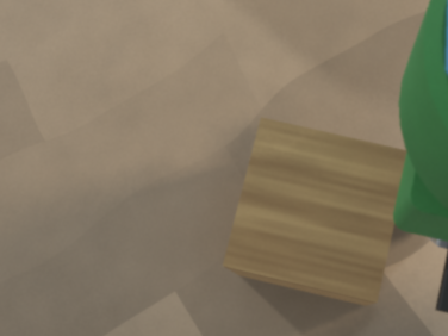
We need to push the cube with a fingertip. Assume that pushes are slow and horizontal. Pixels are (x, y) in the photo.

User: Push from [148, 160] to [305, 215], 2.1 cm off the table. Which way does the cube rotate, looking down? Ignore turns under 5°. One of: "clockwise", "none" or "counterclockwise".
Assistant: none
